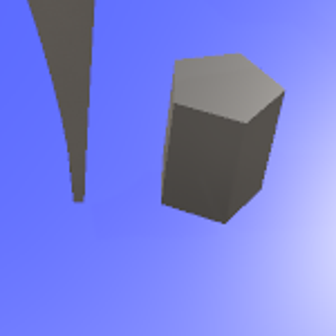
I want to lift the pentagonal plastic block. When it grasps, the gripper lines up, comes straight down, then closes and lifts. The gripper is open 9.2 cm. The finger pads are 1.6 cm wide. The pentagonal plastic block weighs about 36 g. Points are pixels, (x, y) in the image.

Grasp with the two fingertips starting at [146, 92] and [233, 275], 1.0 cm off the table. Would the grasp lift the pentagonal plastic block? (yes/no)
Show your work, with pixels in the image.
Way in: clear.
The fingers overlap it by 3.5 cm from their tips.
Width at the pads: 3.4 cm
Once gripped, the pads press on it about 20° from head-on.
Weight: about 36 g
Center of mass: [214, 137], 1.1 cm horizontally from the middle of where it's gripped
The pads can hold that.
Answer: yes
